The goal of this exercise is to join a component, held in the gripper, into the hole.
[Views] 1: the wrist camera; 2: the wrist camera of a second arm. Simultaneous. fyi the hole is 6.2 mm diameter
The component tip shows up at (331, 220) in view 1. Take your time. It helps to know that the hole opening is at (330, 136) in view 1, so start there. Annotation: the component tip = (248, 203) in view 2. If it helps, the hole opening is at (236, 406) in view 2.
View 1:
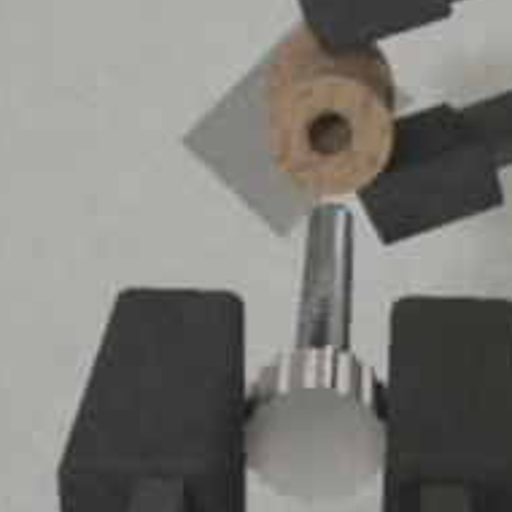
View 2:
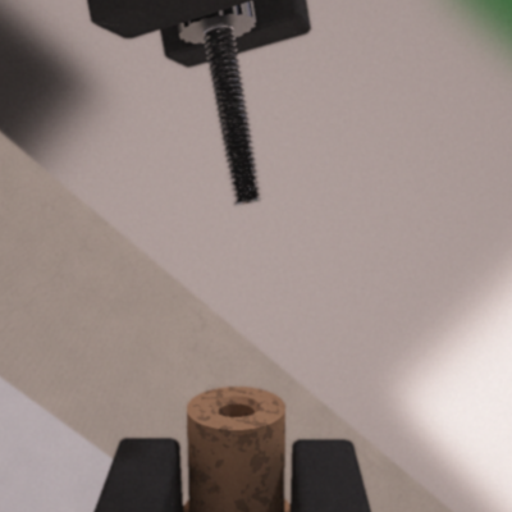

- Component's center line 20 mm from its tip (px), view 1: (322, 347)
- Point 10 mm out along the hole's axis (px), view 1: (330, 162)
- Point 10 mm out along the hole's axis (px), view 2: (235, 349)
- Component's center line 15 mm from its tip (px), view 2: (231, 108)
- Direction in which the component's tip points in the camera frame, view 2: [0.18, 0.98, 0.07]
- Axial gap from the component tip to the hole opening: 34.4 mm
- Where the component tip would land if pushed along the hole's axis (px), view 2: (248, 408)
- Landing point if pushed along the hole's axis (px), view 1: (331, 120)
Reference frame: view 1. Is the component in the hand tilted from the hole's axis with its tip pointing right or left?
Right
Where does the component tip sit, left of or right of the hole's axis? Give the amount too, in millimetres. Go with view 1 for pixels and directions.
0.2 mm right
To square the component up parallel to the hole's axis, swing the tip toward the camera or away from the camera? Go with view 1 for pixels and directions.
Away
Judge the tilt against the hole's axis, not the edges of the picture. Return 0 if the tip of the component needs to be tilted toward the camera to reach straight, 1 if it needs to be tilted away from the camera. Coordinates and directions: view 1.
1
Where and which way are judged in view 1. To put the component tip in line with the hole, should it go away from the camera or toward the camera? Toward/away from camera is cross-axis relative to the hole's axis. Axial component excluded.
Away
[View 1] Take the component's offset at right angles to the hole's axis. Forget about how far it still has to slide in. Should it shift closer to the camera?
No
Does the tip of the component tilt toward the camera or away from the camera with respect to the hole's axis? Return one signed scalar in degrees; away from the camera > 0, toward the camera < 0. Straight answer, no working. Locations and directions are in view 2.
-6
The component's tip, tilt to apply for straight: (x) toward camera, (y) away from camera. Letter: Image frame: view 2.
y
